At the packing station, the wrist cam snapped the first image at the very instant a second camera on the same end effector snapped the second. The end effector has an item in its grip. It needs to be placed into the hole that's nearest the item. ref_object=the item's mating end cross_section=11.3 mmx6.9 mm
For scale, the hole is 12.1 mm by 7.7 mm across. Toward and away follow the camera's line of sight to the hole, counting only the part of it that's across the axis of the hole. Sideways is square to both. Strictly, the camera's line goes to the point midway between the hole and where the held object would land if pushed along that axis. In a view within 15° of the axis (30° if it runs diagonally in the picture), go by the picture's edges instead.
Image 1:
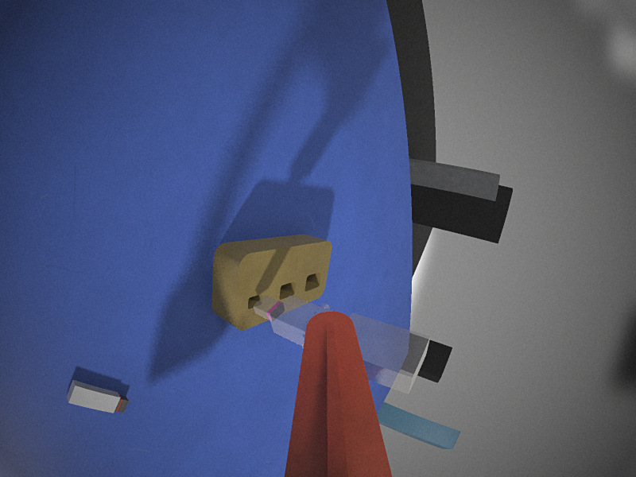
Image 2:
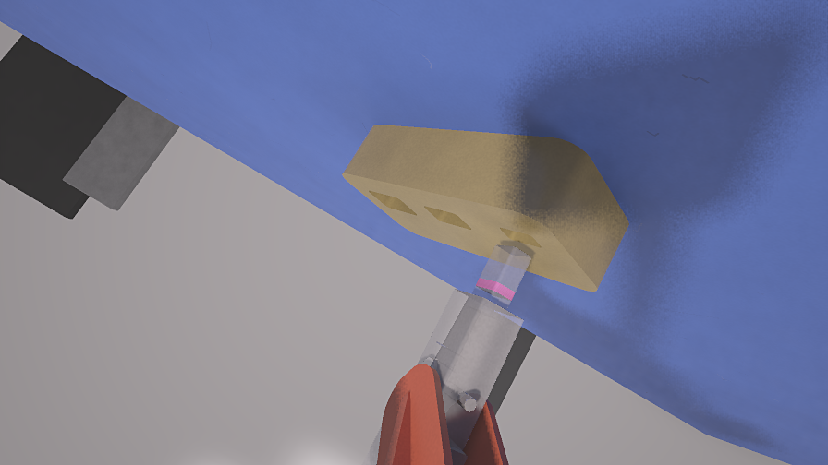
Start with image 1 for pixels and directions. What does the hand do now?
Tilt the item's tail end 3° toward the bottom of the picture and 2° further from the camera, pivoting on its leading end. Roll it 22° clockwise, as seen from its tail end. Then push it straight in.
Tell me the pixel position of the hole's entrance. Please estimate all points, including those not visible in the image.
(255, 301)
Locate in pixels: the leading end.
(260, 304)
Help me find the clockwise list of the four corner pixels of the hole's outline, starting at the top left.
(248, 297), (262, 293), (261, 304), (247, 309)
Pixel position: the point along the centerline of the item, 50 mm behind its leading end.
(332, 334)
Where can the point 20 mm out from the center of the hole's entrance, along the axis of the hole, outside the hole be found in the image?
(279, 314)
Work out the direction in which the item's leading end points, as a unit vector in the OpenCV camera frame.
[-0.83, -0.17, 0.54]
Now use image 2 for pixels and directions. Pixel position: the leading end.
(513, 251)
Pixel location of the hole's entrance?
(520, 237)
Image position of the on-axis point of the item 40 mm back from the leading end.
(452, 377)
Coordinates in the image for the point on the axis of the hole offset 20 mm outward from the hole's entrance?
(488, 296)
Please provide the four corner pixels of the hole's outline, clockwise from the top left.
(498, 226), (531, 235), (542, 248), (510, 239)
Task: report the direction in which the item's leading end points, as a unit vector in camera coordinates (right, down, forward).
[0.46, -0.88, 0.15]
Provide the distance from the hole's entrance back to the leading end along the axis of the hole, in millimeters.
5 mm
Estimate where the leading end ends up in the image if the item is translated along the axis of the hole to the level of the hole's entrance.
(520, 237)
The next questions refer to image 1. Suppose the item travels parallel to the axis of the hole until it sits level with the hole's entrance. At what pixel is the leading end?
(255, 301)
